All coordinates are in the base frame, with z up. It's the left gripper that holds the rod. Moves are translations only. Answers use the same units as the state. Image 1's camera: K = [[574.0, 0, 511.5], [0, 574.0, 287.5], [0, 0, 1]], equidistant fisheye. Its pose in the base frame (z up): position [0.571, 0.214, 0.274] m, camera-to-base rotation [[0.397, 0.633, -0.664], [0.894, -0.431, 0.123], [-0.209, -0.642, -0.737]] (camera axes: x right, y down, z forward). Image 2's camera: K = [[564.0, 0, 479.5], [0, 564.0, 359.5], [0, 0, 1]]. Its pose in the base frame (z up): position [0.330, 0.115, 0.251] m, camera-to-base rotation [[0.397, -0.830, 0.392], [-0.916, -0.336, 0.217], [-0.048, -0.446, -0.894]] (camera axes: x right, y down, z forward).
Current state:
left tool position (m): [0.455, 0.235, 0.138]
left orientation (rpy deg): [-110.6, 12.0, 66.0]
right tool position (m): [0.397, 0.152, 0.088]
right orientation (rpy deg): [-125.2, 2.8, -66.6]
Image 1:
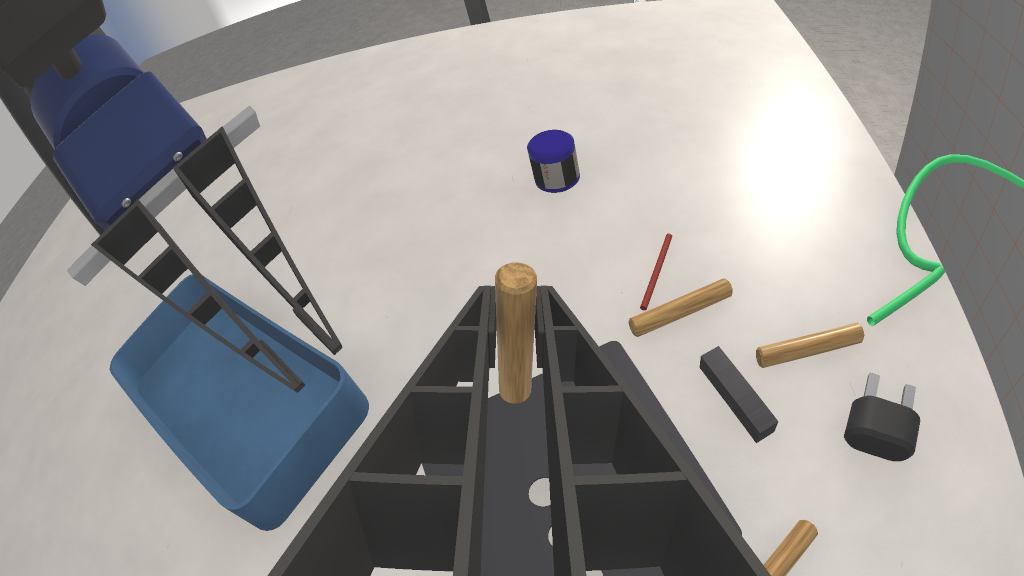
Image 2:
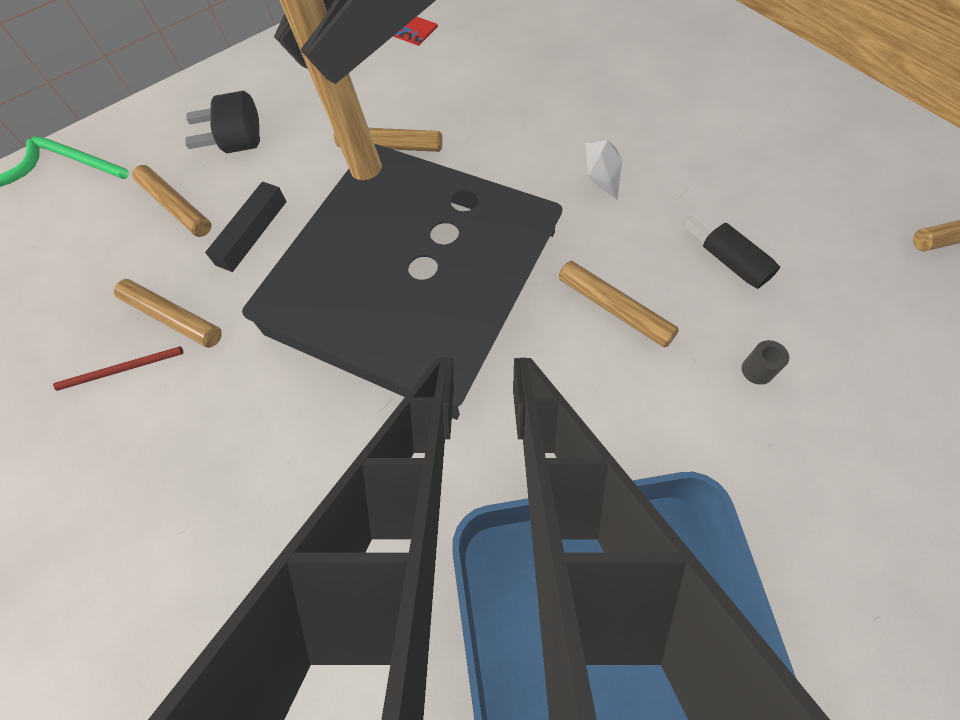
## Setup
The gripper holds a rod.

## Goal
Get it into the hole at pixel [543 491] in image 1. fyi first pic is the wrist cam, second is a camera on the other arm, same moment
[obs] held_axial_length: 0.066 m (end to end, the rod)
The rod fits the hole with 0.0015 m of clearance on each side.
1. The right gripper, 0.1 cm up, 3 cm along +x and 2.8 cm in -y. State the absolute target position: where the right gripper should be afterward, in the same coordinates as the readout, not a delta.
[0.427, 0.124, 0.089]
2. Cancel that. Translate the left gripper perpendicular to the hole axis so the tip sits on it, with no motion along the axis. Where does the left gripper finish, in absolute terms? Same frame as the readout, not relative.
[0.466, 0.228, 0.138]
